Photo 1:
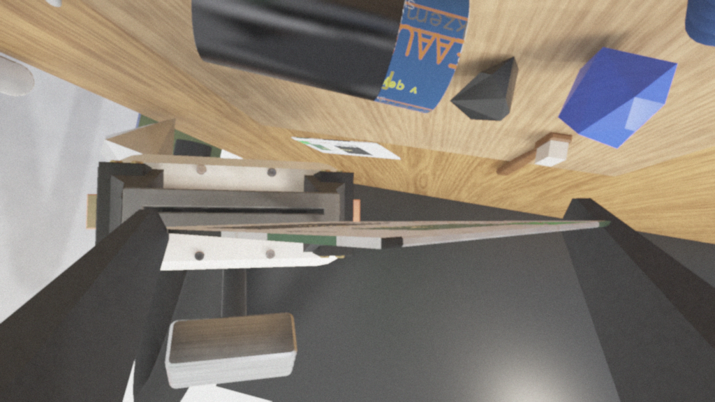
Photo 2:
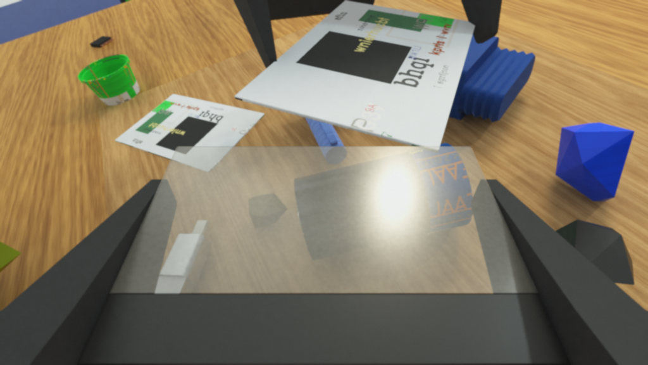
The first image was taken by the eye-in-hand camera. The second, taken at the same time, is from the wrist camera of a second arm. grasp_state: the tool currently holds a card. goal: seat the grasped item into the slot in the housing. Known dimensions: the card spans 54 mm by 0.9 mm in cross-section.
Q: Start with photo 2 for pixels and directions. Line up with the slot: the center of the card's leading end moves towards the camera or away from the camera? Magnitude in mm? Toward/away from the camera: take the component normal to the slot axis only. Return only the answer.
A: away, 5 mm
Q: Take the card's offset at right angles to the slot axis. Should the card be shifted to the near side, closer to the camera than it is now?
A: No
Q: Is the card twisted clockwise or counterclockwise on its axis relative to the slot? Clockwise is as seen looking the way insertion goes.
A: counterclockwise
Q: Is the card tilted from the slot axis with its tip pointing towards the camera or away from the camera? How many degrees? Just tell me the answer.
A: towards, 1°
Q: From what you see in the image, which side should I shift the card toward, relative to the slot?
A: The left
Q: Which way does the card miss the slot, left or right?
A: right
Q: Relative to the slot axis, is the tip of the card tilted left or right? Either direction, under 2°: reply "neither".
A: left
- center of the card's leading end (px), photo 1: (243, 225)
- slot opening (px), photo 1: (239, 210)
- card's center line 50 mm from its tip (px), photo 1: (353, 227)
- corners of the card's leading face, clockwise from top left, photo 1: (146, 227), (316, 221), (316, 224), (146, 231)
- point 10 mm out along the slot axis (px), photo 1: (240, 209)
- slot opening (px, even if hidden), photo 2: (324, 166)
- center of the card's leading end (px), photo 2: (328, 122)
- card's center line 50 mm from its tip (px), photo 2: (383, 45)
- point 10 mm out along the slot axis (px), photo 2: (324, 139)
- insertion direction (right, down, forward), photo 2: [0.00, 0.71, -0.71]
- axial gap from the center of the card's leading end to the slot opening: 11 mm
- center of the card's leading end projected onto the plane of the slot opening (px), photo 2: (328, 151)
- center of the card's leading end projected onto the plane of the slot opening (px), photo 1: (242, 224)
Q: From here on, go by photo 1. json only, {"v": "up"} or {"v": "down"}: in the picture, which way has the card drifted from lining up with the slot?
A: {"v": "down"}
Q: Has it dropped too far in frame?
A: Yes
